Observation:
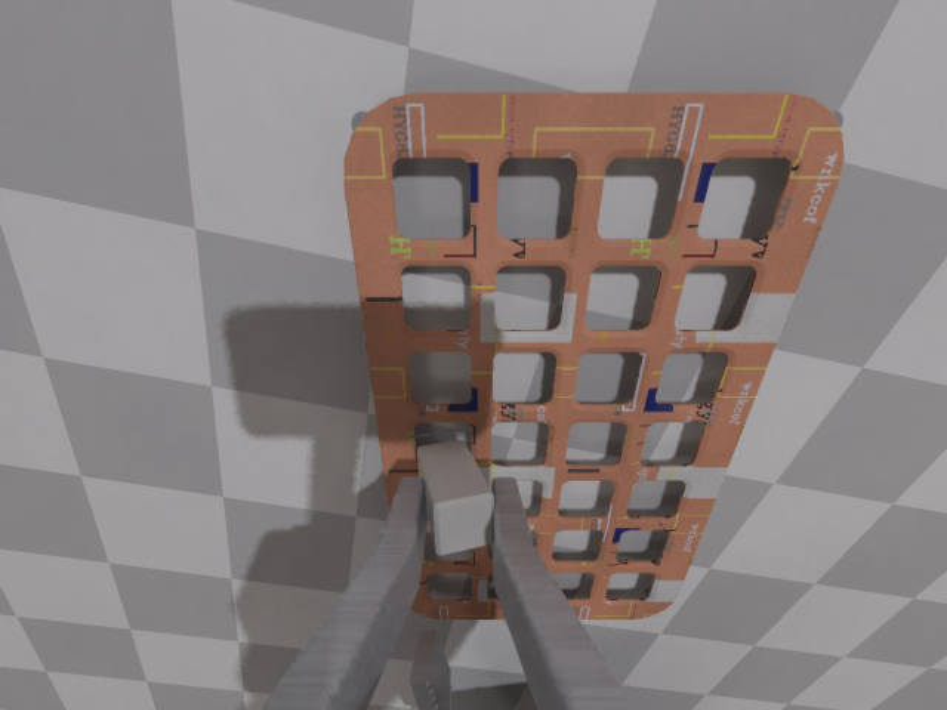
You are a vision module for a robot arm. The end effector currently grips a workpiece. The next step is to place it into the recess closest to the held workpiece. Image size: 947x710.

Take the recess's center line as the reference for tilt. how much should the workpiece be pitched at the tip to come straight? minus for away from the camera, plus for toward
+13°

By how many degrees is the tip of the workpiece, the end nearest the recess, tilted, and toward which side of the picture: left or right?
14° to the left

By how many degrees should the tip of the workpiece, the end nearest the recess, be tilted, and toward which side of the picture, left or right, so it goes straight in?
14° to the right

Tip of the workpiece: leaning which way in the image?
Left

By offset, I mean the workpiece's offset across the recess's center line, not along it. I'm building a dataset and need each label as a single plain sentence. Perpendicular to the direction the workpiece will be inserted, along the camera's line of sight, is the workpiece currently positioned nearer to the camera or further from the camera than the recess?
It is positioned further from the camera.
